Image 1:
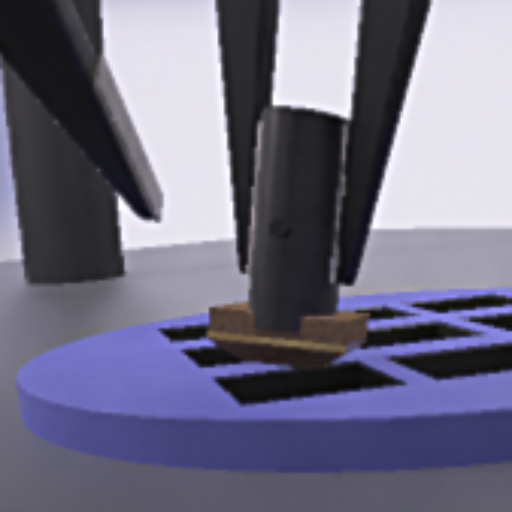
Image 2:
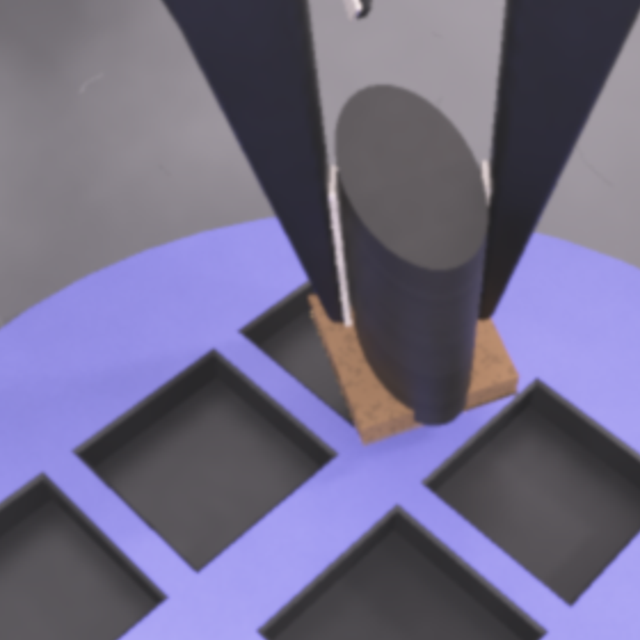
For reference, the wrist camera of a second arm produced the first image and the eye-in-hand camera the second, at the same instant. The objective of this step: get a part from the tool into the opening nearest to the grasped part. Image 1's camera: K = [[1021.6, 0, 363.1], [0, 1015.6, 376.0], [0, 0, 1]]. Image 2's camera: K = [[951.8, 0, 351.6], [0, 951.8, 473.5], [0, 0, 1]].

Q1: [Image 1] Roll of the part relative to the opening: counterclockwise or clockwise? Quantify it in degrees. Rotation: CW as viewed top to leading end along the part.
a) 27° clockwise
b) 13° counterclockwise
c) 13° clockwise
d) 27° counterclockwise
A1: a

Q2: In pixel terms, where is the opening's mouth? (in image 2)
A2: (359, 333)

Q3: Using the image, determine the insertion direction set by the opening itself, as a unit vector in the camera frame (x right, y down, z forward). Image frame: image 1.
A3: [0.07, 0.98, 0.19]

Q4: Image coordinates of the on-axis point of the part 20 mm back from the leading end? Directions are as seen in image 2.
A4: (410, 296)

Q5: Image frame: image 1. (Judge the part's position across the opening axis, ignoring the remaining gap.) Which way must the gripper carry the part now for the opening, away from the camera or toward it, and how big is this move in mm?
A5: Toward the camera, 11 mm.

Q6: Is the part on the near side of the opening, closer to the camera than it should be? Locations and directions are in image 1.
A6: No

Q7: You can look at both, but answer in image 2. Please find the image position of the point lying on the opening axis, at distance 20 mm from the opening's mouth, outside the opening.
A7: (367, 247)

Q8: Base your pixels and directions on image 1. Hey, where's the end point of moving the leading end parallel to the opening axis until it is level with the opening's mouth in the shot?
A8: (290, 370)

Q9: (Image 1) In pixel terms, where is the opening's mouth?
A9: (305, 380)

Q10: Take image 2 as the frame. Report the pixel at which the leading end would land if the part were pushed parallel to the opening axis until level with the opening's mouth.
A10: (410, 374)

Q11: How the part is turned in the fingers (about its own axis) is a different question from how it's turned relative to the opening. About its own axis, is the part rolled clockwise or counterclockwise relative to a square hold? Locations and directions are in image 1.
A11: Counterclockwise

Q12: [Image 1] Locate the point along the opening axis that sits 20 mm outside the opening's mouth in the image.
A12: (296, 269)

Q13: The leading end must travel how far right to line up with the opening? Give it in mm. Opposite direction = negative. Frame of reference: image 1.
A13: +3

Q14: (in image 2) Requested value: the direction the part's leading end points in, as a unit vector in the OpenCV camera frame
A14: [0.06, 0.41, 0.91]

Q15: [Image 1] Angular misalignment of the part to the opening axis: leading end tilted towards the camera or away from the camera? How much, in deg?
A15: 3° towards

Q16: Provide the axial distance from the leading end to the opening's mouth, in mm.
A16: 2

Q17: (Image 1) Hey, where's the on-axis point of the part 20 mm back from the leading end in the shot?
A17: (298, 256)

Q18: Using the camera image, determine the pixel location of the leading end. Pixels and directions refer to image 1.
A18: (289, 362)

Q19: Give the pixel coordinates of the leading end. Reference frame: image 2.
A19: (411, 368)

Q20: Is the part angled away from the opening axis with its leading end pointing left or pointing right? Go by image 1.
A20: Left

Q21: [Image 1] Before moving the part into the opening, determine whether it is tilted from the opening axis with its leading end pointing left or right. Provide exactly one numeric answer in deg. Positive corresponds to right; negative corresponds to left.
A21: -9

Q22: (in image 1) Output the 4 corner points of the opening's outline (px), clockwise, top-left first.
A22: (214, 378), (355, 361), (404, 384), (244, 404)

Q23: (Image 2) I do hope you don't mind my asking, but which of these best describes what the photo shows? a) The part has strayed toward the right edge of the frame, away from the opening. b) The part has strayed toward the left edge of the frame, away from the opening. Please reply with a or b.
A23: a
